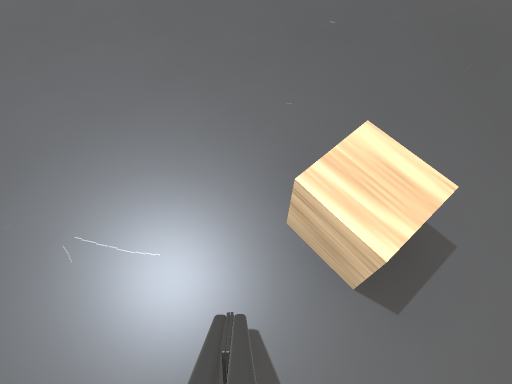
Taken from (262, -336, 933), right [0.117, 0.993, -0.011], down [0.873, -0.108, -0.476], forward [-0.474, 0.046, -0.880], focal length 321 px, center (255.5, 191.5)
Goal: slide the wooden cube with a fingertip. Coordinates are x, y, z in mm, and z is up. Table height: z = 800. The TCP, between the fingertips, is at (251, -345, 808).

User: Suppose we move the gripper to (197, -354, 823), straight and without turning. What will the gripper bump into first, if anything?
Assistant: Nothing
